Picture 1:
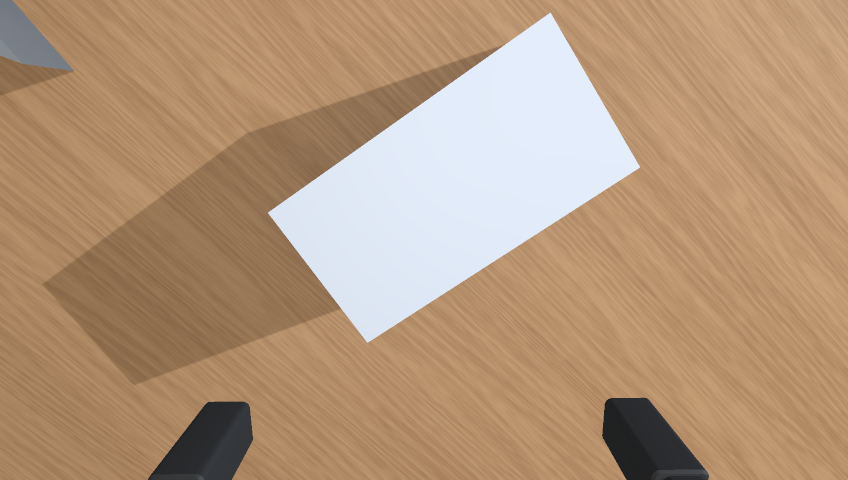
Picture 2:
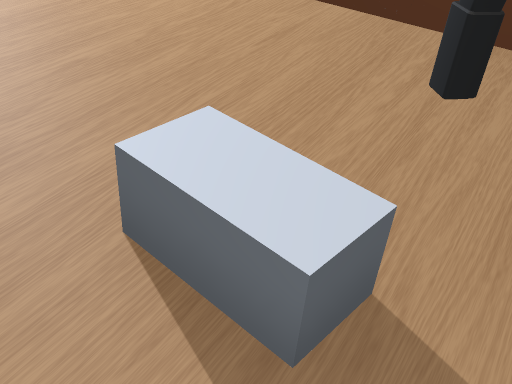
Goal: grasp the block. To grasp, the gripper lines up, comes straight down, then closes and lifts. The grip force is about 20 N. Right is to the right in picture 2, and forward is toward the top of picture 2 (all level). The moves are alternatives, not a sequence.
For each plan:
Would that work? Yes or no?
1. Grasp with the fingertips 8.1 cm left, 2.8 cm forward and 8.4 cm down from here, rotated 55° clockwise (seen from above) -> Yes
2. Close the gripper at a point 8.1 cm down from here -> No
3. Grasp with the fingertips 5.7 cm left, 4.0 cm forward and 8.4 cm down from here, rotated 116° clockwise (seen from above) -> No
